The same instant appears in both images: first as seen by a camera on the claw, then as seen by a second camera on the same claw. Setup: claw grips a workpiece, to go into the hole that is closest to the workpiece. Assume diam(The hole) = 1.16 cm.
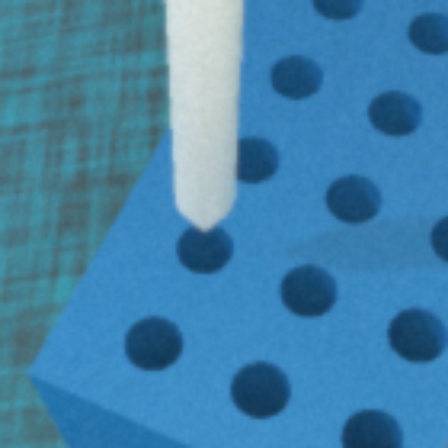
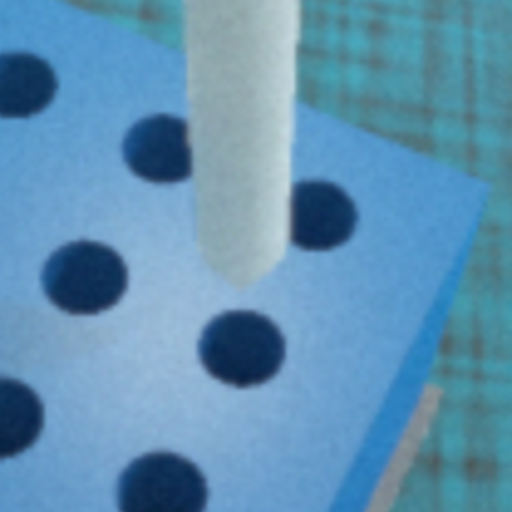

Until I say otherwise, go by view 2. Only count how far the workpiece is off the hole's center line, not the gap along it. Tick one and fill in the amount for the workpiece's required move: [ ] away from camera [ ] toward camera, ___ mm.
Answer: Toward camera, 2.1 mm

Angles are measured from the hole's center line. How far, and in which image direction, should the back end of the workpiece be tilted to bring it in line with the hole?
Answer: 3° to the right

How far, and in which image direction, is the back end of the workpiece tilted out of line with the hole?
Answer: 3° to the left
